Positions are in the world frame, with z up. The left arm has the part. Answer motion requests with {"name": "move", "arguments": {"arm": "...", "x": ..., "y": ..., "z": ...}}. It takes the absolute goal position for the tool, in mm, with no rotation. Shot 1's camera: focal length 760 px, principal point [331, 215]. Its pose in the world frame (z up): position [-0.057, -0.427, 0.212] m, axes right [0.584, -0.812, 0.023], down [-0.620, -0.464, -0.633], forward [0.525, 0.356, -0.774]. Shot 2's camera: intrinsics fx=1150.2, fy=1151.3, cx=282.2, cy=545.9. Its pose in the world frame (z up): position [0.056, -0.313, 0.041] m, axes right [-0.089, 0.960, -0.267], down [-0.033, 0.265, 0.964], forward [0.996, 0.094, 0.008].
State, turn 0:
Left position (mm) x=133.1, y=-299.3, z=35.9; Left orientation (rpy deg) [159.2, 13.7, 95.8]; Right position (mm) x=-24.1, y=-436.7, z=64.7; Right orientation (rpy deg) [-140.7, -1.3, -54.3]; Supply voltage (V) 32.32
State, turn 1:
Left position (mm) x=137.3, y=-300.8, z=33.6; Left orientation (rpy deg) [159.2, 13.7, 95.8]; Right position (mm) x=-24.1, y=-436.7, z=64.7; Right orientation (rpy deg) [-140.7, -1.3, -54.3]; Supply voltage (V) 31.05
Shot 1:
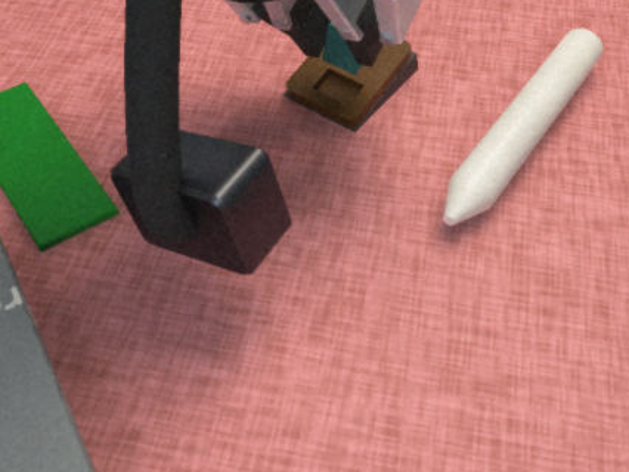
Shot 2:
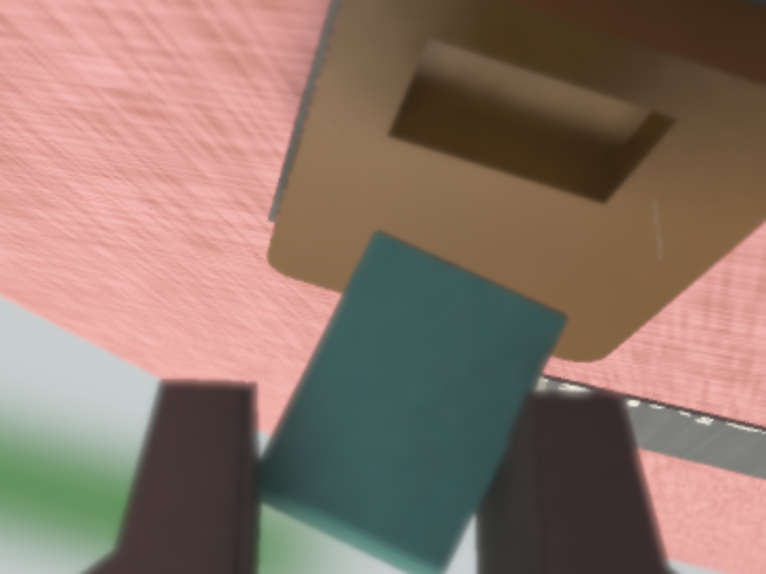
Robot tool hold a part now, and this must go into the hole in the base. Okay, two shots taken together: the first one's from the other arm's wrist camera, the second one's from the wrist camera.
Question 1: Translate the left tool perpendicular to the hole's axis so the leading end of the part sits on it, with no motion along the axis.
{"name": "move", "arguments": {"arm": "left", "x": 132.1, "y": -300.4, "z": 32.3}}
